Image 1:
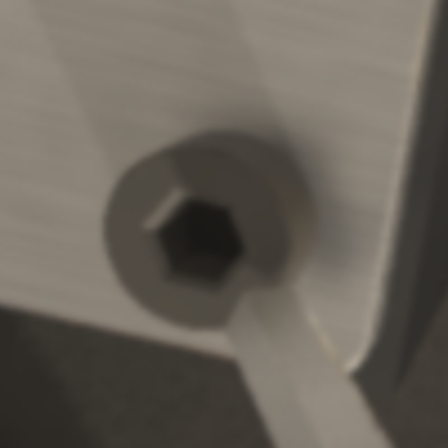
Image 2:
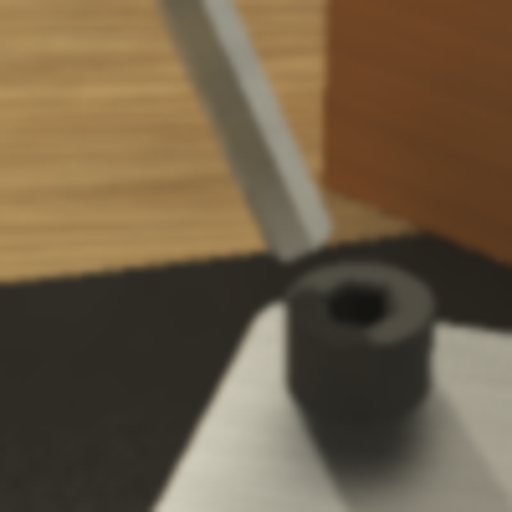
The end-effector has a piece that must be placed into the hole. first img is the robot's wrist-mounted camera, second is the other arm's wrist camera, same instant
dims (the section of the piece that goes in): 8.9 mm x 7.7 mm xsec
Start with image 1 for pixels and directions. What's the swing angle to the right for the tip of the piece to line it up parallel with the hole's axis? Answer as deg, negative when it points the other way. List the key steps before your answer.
Tip at (270, 324)
30 mm back along its center line: (330, 439)
If it were straight, that would be at (182, 412)
The difference has a component of 136.6 px to the right
At about 12.02 px/mm, that's 136.6 / 12.02 = 11.4 mm
Its back end leans asin(11.4 / 30) = 22° that way, so its tip points to the left
So: 22

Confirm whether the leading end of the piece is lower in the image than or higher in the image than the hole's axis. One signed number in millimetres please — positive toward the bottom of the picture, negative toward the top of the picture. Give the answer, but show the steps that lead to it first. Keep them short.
Tip at (270, 324), hole at (197, 241)
Gap along the axis ≈ 3.7 mm
Pushed straight in, it lands at (278, 315)
Its miss has a component of 74.3 px toward the bottom of the picture
Scale that way ≈ 9.85 px/mm
Offset = 74.3 / 9.85 = 7.5 mm
So: 7.5

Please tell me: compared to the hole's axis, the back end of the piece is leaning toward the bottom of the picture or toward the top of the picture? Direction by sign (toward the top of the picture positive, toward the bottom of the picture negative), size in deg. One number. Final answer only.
-6

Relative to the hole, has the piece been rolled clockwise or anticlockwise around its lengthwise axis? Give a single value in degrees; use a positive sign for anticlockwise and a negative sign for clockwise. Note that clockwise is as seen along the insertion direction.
14

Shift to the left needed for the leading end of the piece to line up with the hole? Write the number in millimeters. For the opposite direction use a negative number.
7.3

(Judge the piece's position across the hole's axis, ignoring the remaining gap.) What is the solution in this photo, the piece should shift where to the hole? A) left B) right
A
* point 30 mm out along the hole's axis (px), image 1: (96, 313)
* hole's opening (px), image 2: (359, 303)
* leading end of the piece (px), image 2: (302, 243)
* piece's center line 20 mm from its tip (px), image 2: (240, 107)
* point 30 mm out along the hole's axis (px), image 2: (362, 91)
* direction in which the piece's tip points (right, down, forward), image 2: [0.36, 0.83, 0.42]
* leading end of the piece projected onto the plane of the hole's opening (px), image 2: (302, 268)
